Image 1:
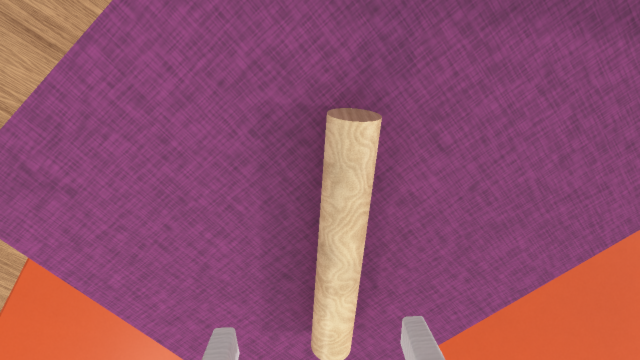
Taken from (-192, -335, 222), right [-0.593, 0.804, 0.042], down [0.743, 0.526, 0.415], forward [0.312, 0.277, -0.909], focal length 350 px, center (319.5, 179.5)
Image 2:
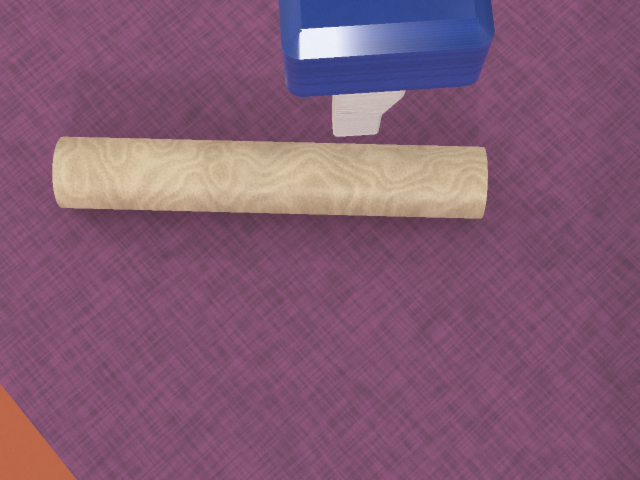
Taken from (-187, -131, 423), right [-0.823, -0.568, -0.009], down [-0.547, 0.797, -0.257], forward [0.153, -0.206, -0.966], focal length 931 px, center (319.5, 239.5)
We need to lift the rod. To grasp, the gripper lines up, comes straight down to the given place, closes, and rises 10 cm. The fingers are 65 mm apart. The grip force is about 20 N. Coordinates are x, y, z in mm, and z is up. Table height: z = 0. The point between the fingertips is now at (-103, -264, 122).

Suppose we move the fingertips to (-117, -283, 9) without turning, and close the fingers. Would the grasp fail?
Yes.

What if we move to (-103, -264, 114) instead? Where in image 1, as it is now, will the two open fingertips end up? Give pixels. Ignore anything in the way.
(240, 326) and (396, 317)

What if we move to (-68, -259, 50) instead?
(235, 281) and (340, 275)
